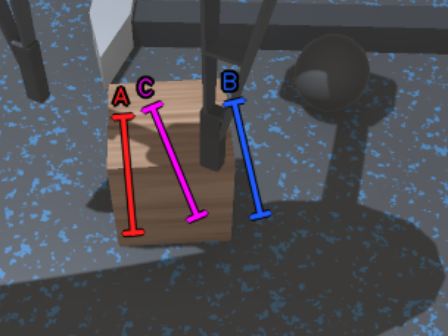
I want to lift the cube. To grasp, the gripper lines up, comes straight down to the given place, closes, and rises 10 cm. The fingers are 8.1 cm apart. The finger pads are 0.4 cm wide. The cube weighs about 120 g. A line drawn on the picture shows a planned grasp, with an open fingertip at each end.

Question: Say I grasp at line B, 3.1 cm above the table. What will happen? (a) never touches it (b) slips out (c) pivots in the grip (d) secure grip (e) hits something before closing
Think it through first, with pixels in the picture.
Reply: Open fingertips: [234, 102] and [260, 215]
Way in: clear.
Between the pads: nothing. They close 0.6 cm to the side of it.
Answer: a
